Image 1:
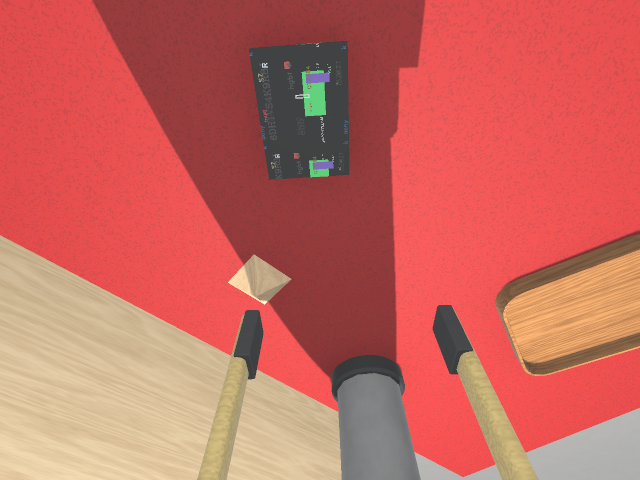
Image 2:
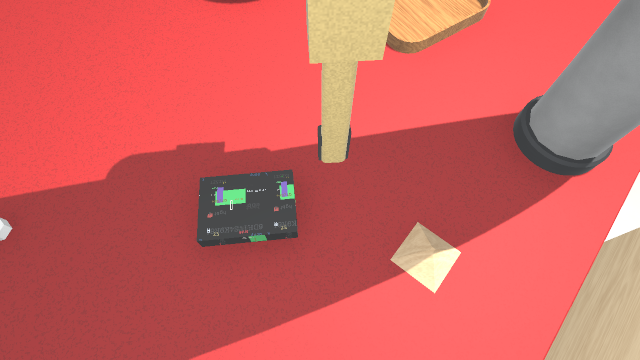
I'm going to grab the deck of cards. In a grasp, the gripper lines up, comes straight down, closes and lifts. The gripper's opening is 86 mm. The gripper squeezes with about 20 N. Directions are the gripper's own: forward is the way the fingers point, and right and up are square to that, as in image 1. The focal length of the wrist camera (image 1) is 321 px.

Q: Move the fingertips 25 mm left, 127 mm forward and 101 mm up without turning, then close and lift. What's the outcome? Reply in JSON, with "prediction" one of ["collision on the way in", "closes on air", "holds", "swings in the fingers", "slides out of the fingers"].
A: {"prediction": "holds"}
